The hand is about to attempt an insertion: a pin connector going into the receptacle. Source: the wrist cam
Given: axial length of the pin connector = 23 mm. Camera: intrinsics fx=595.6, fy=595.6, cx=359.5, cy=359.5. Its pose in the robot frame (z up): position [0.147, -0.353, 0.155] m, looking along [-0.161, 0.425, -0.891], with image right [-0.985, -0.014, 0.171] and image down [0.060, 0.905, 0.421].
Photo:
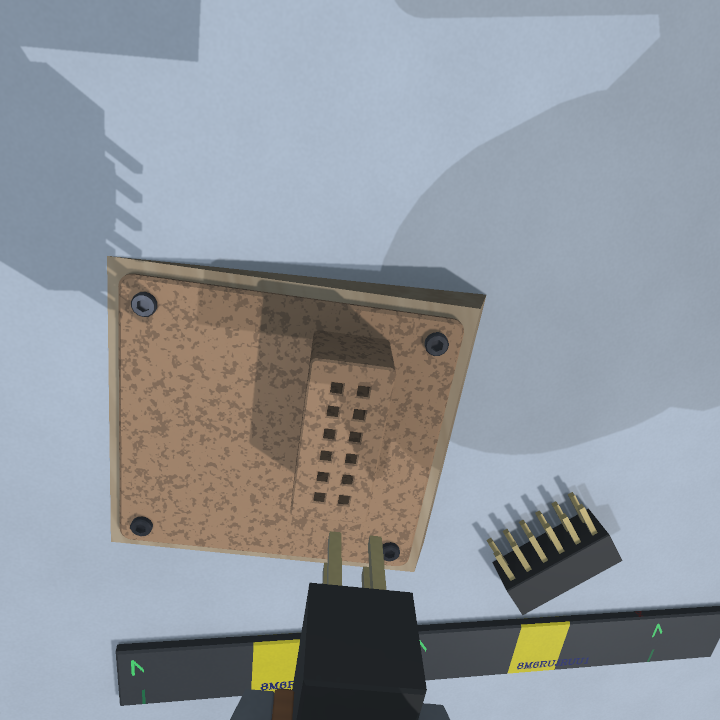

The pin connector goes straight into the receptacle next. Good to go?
Yes. It's lined up and straight, so slide it straight in.
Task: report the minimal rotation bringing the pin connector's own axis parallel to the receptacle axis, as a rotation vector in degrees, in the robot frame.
[0, 0, 0]
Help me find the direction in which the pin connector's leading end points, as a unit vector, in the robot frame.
[-0.14, 0.02, -0.99]
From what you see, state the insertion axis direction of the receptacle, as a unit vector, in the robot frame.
[-0.14, 0.02, -0.99]
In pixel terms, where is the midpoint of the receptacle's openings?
[340, 447]
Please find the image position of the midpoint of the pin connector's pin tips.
[340, 612]
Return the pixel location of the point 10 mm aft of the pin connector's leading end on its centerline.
[340, 679]
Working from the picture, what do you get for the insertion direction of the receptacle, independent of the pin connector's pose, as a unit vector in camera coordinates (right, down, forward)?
[-0.03, -0.41, 0.91]
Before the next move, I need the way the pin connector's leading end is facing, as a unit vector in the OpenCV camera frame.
[-0.03, -0.40, 0.91]
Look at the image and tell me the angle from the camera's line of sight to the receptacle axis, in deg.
32.3 degrees
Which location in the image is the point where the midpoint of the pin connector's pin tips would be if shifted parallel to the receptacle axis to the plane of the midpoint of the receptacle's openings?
[340, 447]
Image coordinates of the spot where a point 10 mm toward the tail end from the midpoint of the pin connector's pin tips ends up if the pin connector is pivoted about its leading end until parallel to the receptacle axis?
[340, 679]
